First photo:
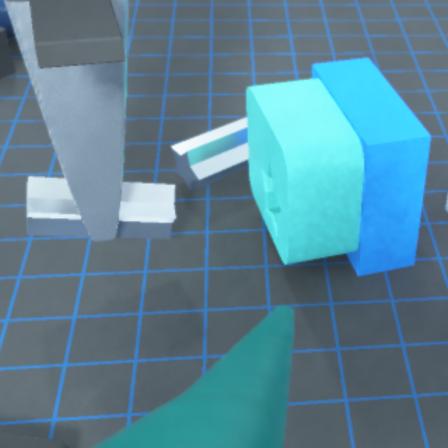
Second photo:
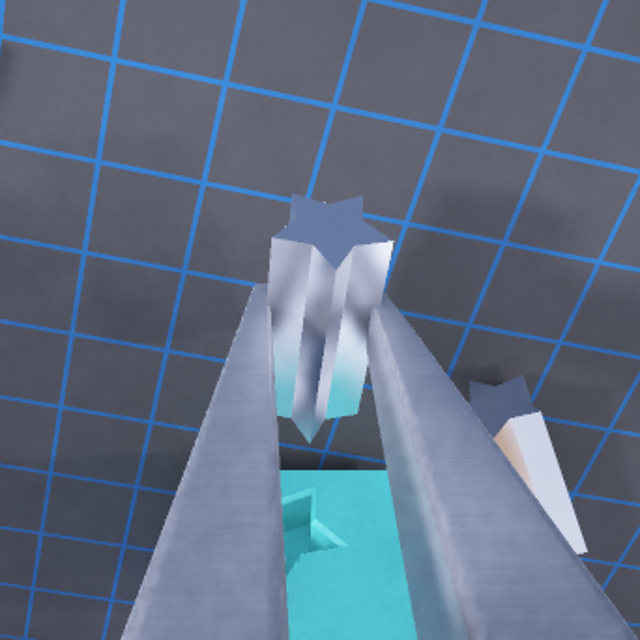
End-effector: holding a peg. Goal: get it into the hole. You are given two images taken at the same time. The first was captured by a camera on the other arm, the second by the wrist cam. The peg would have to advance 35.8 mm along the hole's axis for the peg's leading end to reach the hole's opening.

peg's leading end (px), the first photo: (170, 209)
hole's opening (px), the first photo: (270, 198)
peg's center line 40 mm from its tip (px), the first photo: (52, 204)
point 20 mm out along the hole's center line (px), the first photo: (216, 207)
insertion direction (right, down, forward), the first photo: [0.94, -0.18, 0.29]
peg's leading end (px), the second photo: (306, 399)
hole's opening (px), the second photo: (280, 528)
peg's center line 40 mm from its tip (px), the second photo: (326, 259)
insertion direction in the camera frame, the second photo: [0.00, 0.89, 0.45]
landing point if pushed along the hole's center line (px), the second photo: (301, 523)
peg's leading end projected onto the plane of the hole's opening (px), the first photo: (267, 193)

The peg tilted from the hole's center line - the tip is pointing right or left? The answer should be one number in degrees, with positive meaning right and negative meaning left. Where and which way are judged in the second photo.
-3

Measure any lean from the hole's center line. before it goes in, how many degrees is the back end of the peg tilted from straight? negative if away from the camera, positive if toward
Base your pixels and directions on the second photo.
+13°

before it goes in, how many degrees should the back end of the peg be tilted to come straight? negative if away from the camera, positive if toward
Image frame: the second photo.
-13°

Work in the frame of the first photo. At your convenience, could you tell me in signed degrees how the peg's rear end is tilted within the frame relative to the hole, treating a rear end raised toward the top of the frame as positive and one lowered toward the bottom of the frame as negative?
+12°

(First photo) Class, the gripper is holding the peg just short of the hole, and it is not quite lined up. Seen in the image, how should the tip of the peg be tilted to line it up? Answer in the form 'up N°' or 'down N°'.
up 12°
